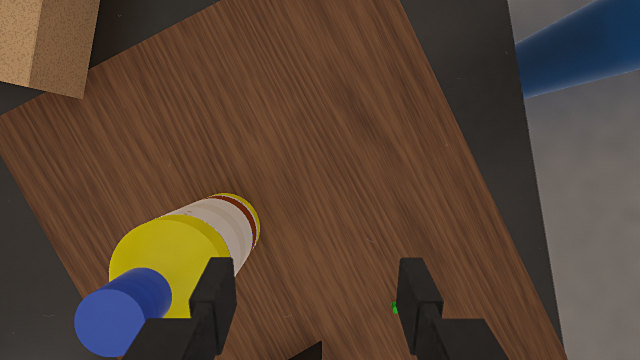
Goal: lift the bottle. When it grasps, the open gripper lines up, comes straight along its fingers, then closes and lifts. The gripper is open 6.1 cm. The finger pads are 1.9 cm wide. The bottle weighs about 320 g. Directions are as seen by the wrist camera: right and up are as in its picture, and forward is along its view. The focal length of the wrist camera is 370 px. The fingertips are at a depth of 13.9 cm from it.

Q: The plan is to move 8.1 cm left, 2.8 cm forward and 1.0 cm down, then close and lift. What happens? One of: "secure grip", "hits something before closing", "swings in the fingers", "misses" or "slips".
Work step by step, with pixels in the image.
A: Open fingertips: (70, 288) and (205, 288)
Their height above the table: 16.4 cm
Way in: clear.
The fingers overlap it by 2.4 cm from their tips.
Width at the pads: 2.7 cm
Once gripped, the pads press on it head-on.
Weight: about 320 g
Center of mass: (197, 250)
The pads can hold that.
Answer: secure grip
